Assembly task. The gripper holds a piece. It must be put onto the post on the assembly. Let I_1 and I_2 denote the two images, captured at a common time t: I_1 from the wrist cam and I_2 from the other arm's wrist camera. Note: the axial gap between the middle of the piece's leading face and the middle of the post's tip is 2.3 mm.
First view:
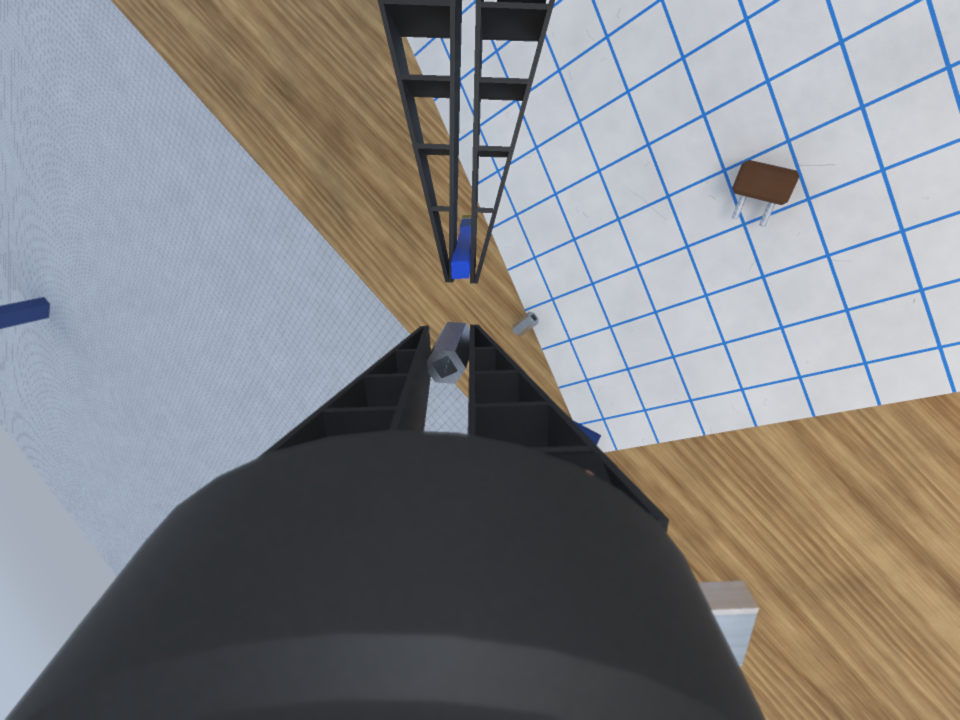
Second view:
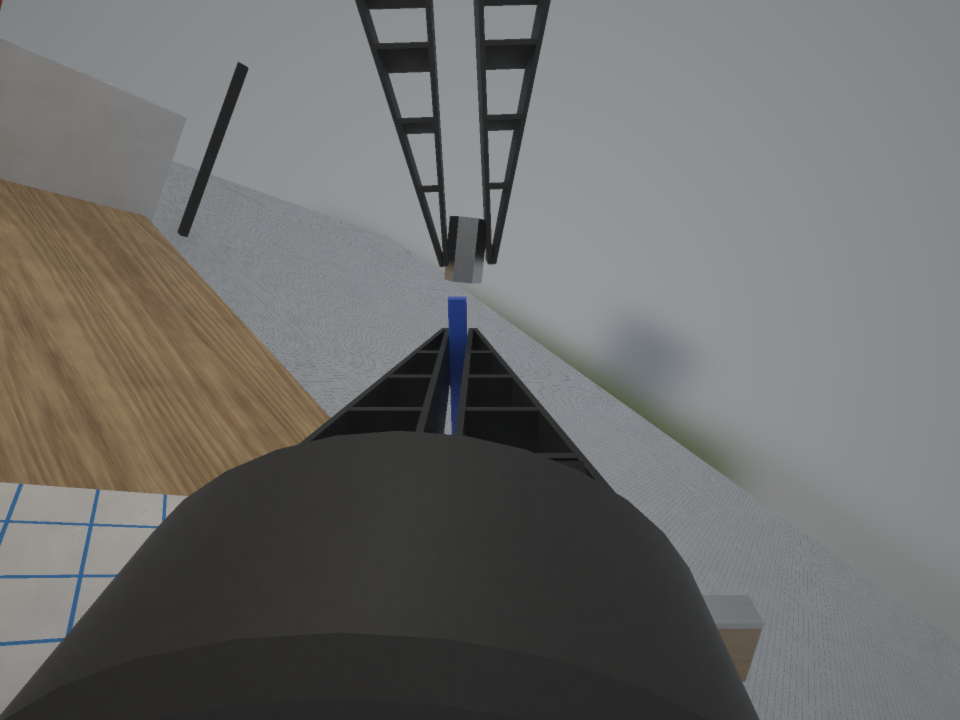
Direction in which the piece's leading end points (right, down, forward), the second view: [-0.11, 0.97, 0.23]
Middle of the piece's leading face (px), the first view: (457,337)
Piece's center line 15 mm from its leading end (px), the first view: (449,355)
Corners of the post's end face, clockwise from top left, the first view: (451,261), (468,261), (469,278), (451,278)

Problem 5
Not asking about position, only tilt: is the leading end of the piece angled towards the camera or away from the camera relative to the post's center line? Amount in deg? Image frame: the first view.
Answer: 4° towards

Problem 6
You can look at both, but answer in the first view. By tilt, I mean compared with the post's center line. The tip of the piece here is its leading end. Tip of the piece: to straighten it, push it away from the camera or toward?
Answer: Away

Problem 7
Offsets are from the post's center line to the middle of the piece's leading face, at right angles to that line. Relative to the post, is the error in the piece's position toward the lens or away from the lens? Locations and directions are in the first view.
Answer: Away from the lens

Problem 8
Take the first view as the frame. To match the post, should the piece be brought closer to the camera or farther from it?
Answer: Closer
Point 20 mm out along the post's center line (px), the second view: (455,237)
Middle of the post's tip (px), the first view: (460,270)
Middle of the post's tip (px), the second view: (457,297)
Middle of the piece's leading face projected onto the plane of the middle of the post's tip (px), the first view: (457,334)
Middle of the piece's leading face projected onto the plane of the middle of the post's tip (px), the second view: (462,287)

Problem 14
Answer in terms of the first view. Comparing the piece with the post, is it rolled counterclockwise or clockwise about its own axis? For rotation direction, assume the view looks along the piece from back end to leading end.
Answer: Counterclockwise

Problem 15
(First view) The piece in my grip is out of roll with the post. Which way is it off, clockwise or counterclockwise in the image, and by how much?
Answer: Counterclockwise, by 28°.
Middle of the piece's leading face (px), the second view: (462,281)

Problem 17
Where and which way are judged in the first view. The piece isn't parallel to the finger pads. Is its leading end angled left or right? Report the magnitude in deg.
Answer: 9° right
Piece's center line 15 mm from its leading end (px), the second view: (466,241)

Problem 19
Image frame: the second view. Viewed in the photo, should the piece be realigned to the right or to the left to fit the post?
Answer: Left

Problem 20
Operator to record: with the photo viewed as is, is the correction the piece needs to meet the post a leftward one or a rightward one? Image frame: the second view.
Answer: Leftward
